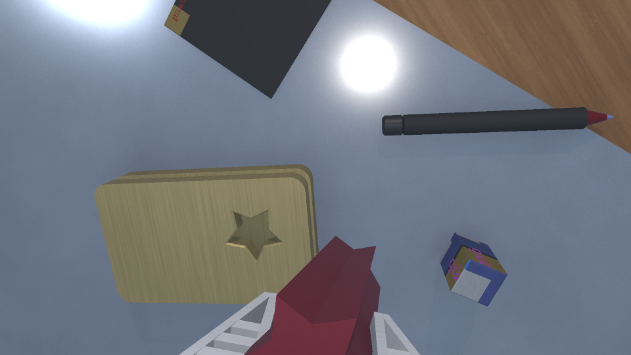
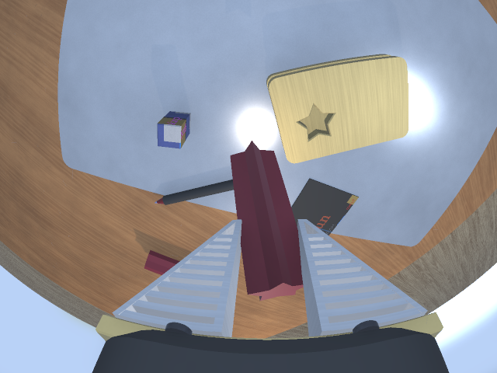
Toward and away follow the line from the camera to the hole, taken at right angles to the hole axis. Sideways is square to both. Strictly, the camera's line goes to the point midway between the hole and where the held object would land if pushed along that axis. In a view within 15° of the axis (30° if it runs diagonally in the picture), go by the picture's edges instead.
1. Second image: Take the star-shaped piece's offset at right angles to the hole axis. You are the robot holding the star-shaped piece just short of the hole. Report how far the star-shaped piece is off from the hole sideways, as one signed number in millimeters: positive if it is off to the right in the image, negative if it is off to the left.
-41.1 mm
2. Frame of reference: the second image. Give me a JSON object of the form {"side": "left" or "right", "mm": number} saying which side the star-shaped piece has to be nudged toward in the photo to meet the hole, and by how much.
{"side": "right", "mm": 41.1}
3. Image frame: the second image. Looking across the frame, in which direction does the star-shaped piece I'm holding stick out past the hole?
To the left.
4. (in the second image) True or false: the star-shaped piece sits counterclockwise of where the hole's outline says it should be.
False.
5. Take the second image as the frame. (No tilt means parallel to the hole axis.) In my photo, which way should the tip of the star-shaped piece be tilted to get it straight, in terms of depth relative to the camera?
Away from the camera
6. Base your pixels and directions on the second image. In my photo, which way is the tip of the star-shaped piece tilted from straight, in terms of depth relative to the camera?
Toward the camera
